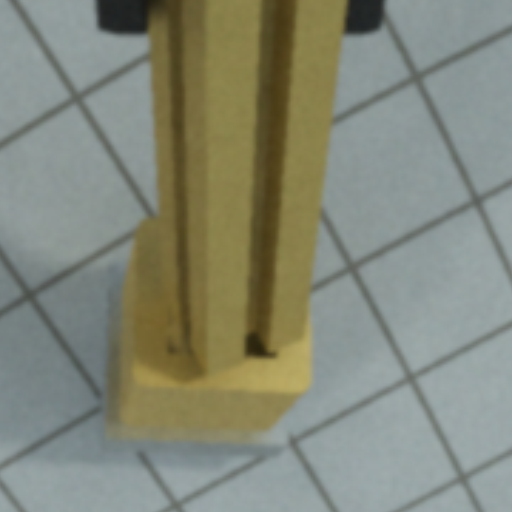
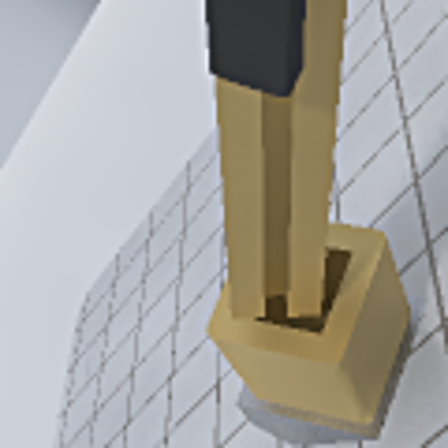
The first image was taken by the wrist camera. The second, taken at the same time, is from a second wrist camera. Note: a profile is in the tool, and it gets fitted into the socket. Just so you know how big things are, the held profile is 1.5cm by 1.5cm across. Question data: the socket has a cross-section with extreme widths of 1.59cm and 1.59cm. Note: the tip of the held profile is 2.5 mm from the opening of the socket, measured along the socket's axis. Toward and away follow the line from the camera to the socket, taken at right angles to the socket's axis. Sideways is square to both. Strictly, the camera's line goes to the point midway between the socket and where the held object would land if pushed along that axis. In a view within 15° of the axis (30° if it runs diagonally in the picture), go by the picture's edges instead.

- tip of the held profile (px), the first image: (233, 317)
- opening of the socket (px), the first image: (223, 303)
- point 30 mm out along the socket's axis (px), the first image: (262, 226)
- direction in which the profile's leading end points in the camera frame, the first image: [-0.01, 0.36, 0.93]
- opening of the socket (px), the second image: (295, 284)
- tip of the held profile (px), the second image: (273, 279)
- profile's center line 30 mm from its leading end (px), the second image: (273, 159)
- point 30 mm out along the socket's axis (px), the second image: (238, 179)
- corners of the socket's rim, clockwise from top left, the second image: (269, 236), (353, 251), (321, 334), (237, 316)
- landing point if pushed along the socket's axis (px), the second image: (277, 286)
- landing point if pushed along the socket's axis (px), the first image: (230, 322)

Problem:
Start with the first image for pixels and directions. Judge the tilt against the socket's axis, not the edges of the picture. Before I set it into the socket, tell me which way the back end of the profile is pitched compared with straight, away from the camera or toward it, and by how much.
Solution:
Away from the camera by 10°

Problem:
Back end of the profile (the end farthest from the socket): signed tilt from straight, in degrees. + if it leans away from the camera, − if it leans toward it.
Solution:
10°

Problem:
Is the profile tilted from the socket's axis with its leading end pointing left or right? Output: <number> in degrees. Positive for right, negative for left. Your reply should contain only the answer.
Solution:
14

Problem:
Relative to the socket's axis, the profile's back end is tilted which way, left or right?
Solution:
left

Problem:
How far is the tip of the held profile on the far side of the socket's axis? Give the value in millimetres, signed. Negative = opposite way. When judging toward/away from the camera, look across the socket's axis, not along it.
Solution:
-2

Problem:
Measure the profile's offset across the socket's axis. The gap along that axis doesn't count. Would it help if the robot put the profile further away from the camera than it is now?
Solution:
Yes

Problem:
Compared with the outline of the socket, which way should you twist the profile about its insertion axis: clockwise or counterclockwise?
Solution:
Twist it clockwise.

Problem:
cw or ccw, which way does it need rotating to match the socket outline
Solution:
cw

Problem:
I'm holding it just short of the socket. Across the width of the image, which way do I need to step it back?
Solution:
To the left.

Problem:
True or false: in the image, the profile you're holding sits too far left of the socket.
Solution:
False
